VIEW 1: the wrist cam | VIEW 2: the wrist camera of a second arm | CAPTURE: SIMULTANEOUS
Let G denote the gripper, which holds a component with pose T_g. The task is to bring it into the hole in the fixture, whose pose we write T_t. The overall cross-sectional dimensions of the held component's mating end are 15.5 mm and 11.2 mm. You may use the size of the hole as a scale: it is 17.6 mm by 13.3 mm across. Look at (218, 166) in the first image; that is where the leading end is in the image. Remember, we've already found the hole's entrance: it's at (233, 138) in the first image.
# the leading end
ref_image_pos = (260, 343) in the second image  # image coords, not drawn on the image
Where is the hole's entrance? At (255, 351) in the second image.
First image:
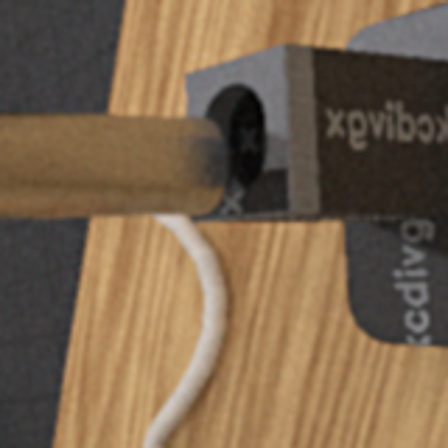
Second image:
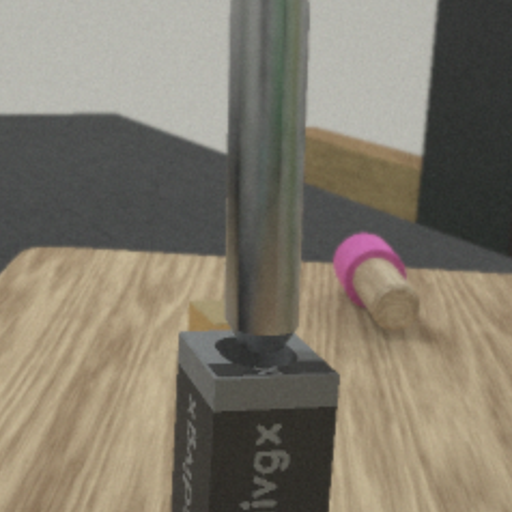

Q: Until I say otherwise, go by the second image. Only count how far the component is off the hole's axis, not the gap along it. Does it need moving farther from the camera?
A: Yes.
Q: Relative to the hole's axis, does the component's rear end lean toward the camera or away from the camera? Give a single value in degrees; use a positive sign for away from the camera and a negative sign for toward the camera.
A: -1.4
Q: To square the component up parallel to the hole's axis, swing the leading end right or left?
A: left
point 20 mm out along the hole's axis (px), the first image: (135, 134)
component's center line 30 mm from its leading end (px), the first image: (60, 165)
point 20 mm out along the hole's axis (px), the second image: (262, 238)
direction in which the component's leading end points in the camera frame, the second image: [0.00, 0.96, 0.29]
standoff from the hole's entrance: 2.8 mm
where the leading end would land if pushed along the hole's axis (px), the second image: (259, 359)
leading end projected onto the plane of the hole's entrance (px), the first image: (231, 166)
